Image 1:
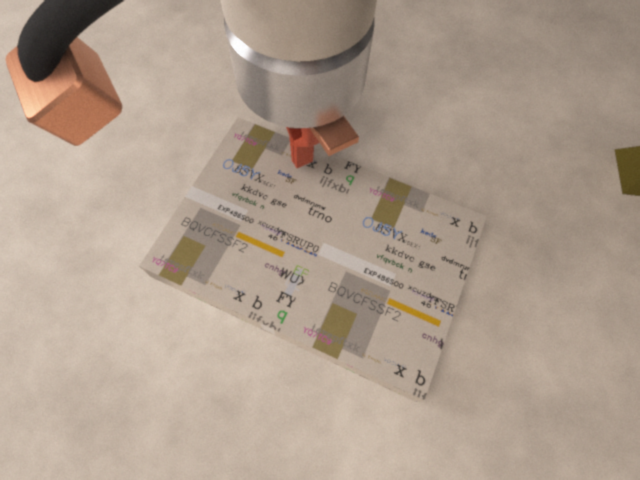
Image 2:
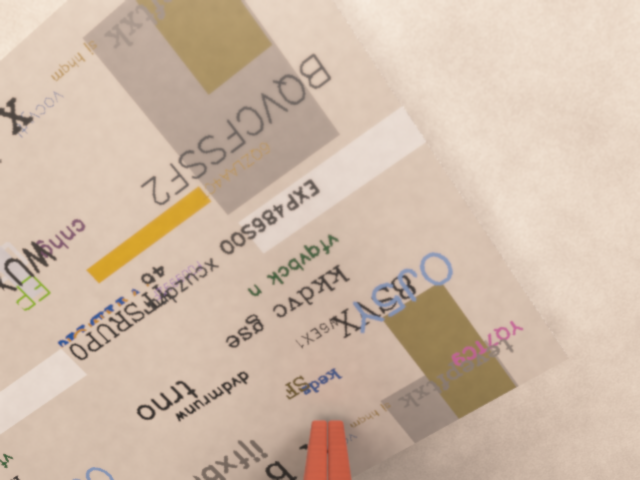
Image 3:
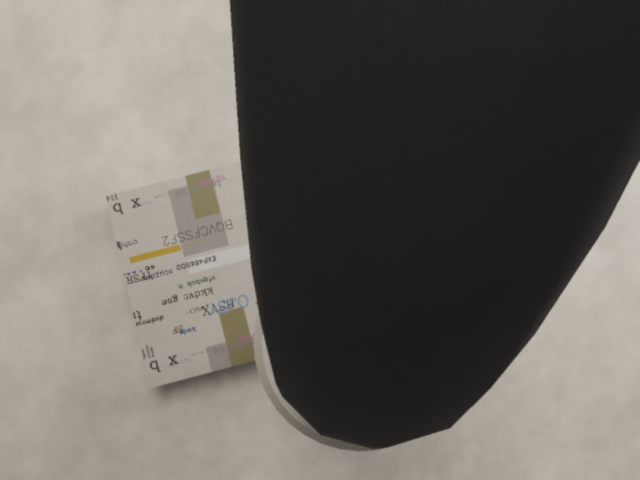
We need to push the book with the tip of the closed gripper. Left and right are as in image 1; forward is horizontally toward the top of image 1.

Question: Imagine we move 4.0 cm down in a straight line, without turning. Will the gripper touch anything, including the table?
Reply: Yes
